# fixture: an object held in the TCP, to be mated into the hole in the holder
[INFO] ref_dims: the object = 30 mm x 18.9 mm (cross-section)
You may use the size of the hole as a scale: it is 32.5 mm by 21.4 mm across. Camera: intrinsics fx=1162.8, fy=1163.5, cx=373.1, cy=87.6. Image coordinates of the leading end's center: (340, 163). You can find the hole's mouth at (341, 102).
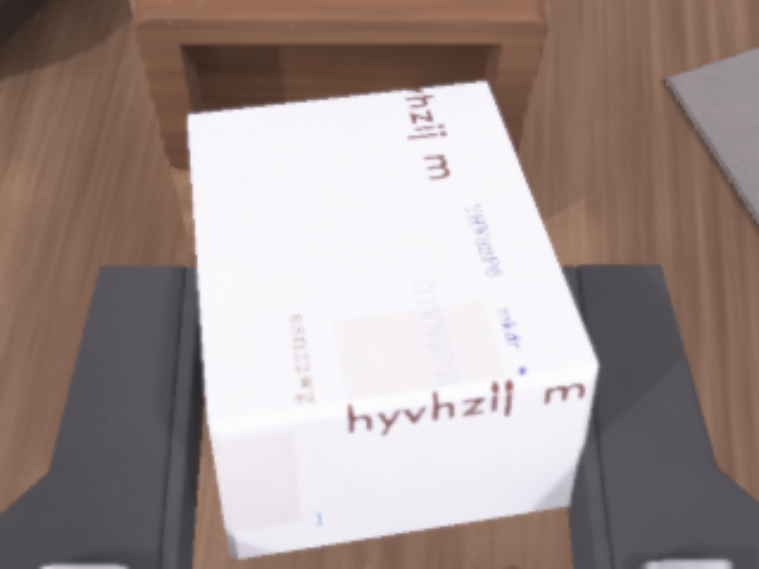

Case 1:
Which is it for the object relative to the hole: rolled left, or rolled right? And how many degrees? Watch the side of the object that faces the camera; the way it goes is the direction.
0°

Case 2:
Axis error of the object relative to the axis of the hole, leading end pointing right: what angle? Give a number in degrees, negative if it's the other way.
-9

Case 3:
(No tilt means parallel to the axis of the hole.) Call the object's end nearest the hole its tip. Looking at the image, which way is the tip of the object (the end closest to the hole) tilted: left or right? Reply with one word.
left

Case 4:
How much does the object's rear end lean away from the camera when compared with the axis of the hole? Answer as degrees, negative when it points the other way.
-18

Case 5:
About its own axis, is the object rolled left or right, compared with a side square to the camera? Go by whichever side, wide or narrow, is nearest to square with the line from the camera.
right
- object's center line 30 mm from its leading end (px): (391, 398)
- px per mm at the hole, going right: 9.3
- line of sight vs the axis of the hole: 57°
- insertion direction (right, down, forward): [-0.01, -0.83, 0.56]
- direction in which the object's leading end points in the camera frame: [-0.17, -0.61, 0.77]
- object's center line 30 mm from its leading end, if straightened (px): (339, 450)
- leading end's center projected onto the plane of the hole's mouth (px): (341, 105)
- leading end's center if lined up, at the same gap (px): (341, 161)
